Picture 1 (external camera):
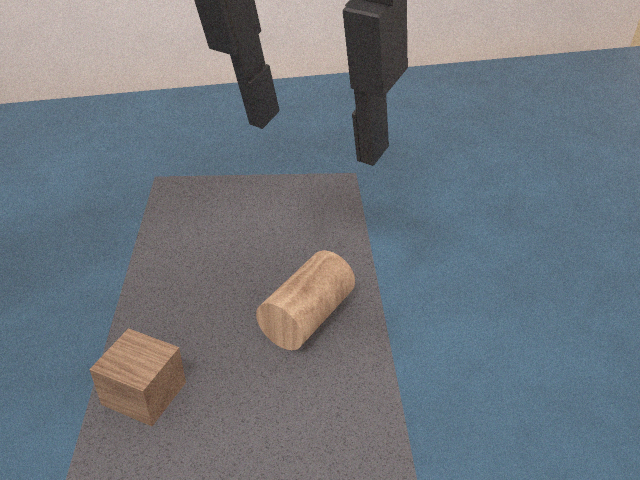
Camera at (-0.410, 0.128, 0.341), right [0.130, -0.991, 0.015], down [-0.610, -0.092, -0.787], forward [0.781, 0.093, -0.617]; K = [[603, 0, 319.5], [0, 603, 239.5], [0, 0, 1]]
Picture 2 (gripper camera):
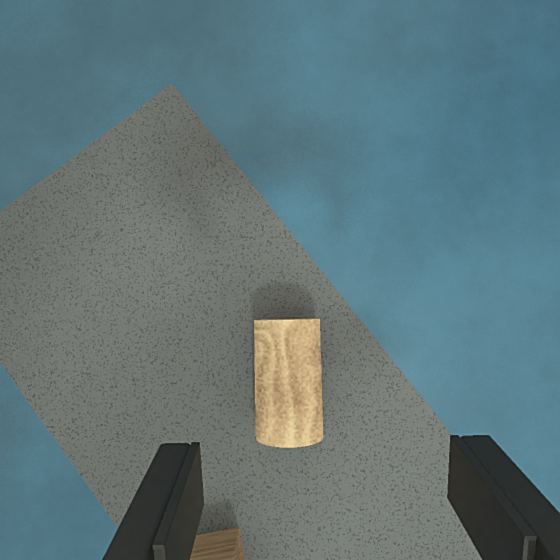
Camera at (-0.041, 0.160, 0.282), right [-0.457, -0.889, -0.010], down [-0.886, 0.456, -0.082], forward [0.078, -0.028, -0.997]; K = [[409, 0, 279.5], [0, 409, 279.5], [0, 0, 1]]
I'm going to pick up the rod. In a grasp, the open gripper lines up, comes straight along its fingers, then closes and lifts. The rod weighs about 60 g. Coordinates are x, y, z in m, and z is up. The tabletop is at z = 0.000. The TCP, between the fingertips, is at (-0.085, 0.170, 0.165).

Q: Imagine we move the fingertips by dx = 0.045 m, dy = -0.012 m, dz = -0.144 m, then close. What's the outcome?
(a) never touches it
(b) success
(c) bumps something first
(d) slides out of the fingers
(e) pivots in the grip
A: b

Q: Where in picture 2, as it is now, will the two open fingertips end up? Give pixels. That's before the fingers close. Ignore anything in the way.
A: (233, 310) and (339, 307)

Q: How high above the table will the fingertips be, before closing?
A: 0.021 m
